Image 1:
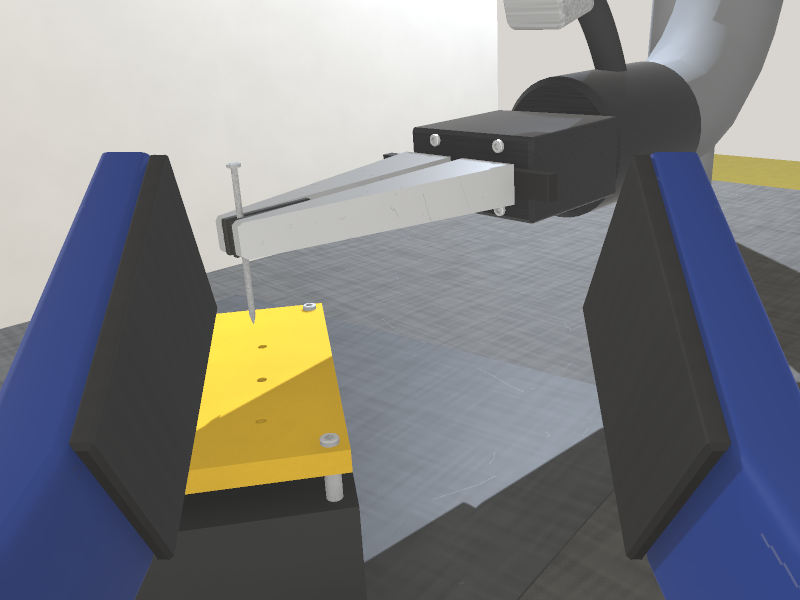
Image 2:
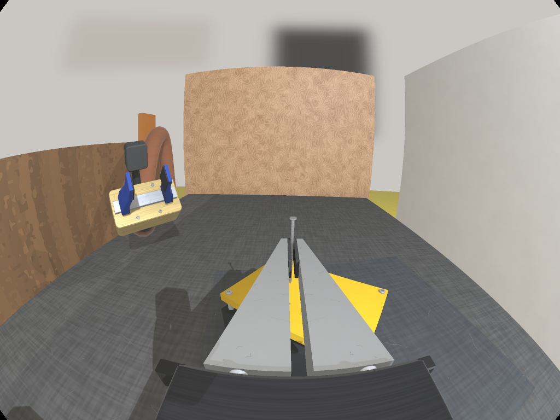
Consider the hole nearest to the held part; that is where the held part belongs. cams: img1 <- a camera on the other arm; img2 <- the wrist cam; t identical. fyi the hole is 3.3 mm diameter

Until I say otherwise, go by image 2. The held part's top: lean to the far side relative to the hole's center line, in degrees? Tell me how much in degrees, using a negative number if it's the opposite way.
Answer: 0
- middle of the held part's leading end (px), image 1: (253, 323)
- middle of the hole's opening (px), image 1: (261, 379)
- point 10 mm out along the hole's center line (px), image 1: (258, 352)
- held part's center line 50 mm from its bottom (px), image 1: (234, 174)
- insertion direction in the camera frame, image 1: [0.05, 0.94, 0.34]
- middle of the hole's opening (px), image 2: (288, 303)
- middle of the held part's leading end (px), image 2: (290, 283)
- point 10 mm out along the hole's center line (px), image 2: (288, 294)
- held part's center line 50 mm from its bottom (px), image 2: (293, 222)
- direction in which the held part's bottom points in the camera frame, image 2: [-0.02, 0.96, 0.29]
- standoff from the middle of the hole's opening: 20.4 mm
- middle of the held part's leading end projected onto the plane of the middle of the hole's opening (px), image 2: (289, 303)
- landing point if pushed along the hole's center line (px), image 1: (260, 379)
